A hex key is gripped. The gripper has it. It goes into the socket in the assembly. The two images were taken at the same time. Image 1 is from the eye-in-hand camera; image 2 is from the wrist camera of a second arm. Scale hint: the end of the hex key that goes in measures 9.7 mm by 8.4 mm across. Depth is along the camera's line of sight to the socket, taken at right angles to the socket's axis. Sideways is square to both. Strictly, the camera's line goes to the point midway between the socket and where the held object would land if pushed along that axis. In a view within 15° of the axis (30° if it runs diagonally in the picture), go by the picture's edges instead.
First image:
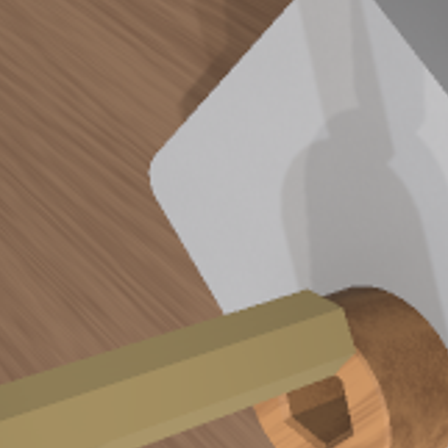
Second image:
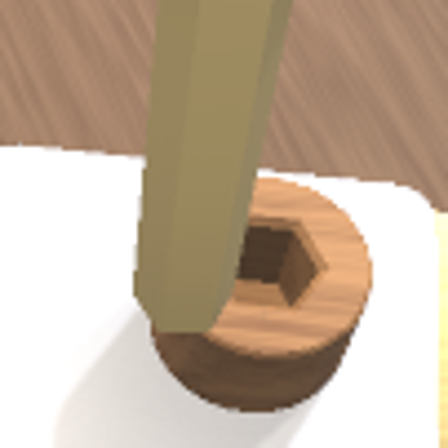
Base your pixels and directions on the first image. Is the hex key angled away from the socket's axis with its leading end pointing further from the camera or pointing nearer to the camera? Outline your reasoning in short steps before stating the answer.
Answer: If it were straight, the hex key would be seen about 46° from end-on
It's seen about 44° from end-on
Its tail end leans 46 - 44 = 2° nearer to the camera, so its leading end points further from the camera
Answer: Further
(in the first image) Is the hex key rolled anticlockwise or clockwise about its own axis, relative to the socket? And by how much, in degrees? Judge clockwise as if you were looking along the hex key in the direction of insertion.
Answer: Anticlockwise, 7 degrees
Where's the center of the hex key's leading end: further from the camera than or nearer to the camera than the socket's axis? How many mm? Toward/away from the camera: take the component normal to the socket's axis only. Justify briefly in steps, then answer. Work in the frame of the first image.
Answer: The first image: leading end at (323, 330), socket at (311, 400)
The second image: leading end at (181, 296), socket at (267, 262)
Let g be the gap along the axis, d the offset away from the first image's camera, and s the offset downward in the first image
s ≈ -6.5 mm
In the first image it looks -4.7 mm out along the axis: 0.74 g + 0.68 d + 0.02 s = -4.7
In the second image it looks -6.9 mm across the axis (right is positive): 1.0 d - 0.03 s = -6.9
Solving: g = 0.3 mm, d = -7.1 mm
Answer: Nearer, 7.1 mm
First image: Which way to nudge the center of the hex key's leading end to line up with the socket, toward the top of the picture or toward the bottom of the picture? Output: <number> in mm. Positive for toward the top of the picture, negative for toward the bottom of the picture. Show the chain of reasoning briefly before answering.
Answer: Leading end at (323, 330), socket at (311, 400)
Gap along the axis ≈ 0.3 mm
Pushed straight in, it lands at (325, 330)
Its miss has a component of 61.4 px toward the top of the picture
Scale that way ≈ 9.47 px/mm
Offset = 61.4 / 9.47 = 6.5 mm
Answer: -6.5
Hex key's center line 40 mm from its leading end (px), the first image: (47, 425)
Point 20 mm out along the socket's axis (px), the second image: (302, 143)
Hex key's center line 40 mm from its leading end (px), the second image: (221, 28)
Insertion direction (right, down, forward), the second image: [0.00, 0.48, 0.88]
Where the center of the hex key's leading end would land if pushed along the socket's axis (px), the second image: (181, 298)
